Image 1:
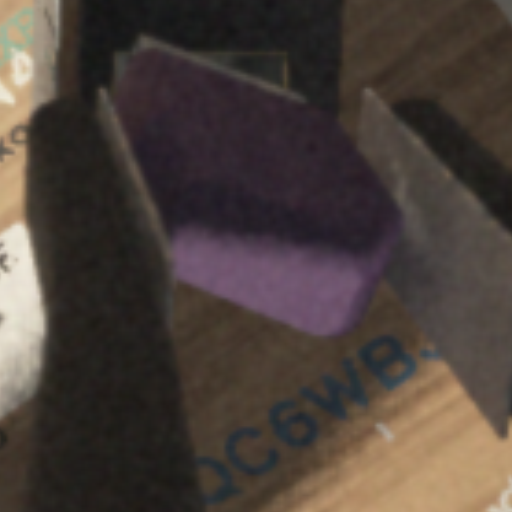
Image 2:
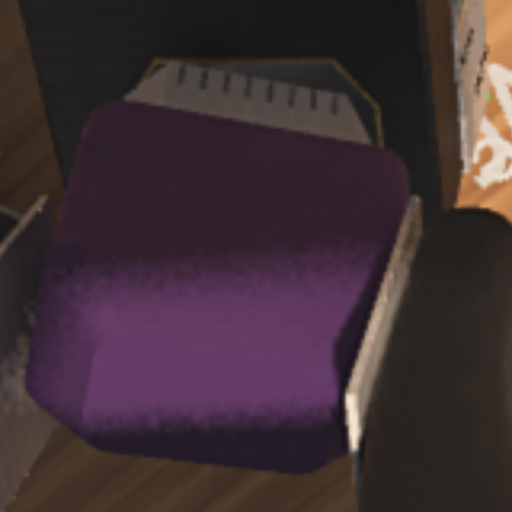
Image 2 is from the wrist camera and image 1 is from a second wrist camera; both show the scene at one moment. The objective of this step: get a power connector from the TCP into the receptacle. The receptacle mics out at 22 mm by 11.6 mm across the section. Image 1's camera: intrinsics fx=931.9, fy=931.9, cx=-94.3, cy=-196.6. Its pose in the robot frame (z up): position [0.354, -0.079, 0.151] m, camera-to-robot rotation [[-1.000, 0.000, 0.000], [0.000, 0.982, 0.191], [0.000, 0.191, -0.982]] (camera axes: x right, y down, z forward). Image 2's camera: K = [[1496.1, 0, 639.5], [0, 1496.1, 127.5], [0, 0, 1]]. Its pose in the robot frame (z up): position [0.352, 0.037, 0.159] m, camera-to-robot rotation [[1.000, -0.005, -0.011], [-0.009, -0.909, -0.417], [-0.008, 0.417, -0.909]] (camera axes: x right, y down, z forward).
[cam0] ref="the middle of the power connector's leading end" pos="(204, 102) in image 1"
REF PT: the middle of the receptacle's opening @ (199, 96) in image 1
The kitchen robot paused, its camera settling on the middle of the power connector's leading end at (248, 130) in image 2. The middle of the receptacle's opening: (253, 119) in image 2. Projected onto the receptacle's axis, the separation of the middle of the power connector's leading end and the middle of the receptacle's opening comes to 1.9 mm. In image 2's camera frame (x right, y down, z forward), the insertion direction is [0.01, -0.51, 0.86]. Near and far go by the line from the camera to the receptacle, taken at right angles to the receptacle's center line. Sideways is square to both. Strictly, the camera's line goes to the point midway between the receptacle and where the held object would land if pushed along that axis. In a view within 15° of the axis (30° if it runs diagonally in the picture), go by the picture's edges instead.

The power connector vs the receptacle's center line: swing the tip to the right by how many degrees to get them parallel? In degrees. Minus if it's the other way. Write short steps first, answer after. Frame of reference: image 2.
Tip at (248, 130)
30 mm back along its center line: (222, 348)
If it were straight, that would be at (151, 347)
The difference has a component of 65.8 px to the right
At about 14.36 px/mm, that's 65.8 / 14.36 = 4.6 mm
Its tail end leans asin(4.6 / 30) = 9° that way, so its tip points to the left
Answer: 9

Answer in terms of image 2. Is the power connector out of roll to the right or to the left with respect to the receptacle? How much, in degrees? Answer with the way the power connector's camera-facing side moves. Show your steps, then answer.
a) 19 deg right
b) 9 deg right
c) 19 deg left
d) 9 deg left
Across its tip, its midline runs from (122, 107) to (369, 153)
Matched to the receptacle, that would run from (122, 141) to (371, 119)
So it's rolled about 19° to the right
Answer: a

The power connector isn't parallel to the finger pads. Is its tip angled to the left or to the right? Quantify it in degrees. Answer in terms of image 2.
10 deg left
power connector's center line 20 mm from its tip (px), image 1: (231, 173)
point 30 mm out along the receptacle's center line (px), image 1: (294, 217)
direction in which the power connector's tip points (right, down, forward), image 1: [0.17, -0.07, 0.98]
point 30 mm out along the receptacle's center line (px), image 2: (159, 330)
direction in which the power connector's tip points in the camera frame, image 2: [-0.16, -0.52, 0.84]
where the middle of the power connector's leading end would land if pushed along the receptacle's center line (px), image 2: (253, 119)
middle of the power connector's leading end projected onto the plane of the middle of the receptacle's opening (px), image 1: (199, 96)

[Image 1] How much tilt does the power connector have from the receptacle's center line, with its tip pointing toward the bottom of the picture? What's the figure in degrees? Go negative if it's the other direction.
1

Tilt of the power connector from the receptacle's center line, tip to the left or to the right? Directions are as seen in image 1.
right
